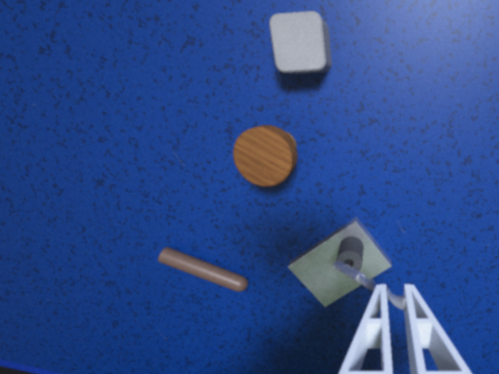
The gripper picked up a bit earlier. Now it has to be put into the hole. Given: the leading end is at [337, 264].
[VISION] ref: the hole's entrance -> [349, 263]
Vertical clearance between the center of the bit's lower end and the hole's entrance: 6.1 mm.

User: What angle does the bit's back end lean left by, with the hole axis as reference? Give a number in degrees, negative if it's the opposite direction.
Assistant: -25
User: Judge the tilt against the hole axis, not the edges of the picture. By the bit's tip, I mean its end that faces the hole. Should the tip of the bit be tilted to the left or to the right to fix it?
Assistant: The tip should be tilted to the right.
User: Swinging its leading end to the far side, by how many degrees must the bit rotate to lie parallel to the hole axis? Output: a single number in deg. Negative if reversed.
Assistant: -21
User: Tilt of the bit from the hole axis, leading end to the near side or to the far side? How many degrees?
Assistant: far side, 21°
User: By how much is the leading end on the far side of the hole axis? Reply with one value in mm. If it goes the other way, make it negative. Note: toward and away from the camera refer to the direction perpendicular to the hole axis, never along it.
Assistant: -1.1
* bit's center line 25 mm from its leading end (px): [353, 274]
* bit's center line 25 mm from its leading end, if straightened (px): [332, 286]
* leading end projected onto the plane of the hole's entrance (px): [338, 259]
